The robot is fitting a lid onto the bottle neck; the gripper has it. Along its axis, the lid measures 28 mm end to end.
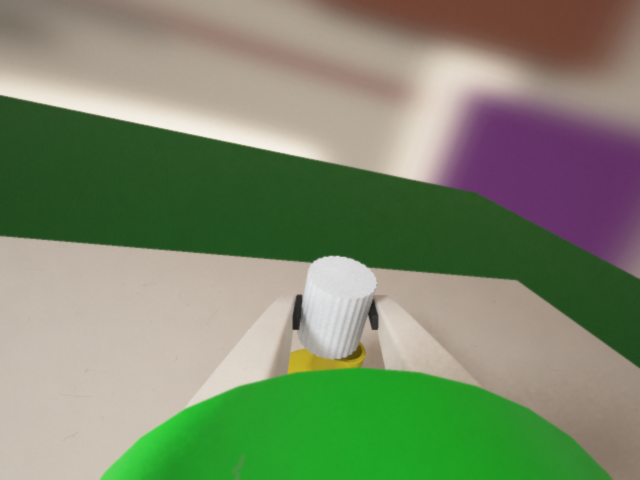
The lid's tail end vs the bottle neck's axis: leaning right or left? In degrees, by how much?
Left, 3 degrees

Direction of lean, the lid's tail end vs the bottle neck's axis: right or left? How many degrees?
Left, 3 degrees

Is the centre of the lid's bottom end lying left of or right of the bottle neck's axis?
Left

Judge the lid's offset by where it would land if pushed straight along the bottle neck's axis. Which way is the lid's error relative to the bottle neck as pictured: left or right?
Left

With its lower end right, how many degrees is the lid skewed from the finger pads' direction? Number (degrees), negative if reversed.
-10

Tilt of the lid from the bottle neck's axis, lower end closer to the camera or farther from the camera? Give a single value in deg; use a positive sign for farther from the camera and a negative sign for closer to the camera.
10

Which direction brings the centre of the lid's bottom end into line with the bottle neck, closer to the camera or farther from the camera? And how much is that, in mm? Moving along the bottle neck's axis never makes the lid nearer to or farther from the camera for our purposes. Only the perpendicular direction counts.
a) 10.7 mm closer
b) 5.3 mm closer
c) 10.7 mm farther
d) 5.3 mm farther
d

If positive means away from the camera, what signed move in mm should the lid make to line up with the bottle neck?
+5.3 mm
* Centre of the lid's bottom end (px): (328, 334)
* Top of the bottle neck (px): (342, 345)
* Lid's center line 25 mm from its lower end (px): (340, 283)
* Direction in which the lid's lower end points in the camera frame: [-0.18, 0.84, 0.51]
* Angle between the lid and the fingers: 73 degrees
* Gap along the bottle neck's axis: 6.2 mm
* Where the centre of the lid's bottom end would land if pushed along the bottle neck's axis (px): (323, 347)
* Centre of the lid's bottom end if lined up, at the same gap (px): (346, 333)
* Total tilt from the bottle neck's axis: 10 degrees
